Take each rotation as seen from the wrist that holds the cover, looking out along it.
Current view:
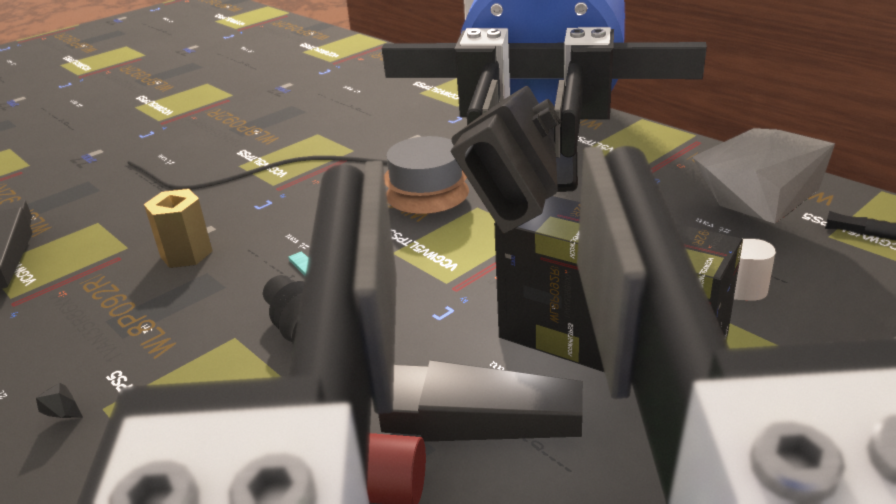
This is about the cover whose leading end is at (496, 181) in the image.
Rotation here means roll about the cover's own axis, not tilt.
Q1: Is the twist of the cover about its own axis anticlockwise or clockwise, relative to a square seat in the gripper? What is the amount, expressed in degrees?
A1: clockwise, 32°

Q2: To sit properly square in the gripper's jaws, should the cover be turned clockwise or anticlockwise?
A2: anticlockwise
